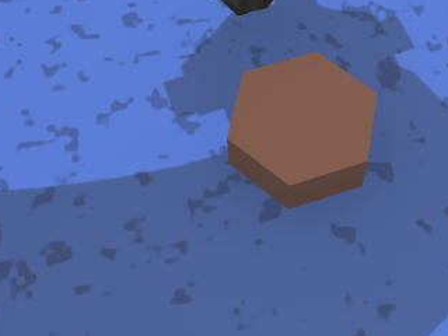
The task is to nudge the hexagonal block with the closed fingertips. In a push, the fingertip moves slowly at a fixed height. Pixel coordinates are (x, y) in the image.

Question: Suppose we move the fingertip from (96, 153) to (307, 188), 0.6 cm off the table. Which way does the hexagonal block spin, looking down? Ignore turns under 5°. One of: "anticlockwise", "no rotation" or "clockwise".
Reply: anticlockwise
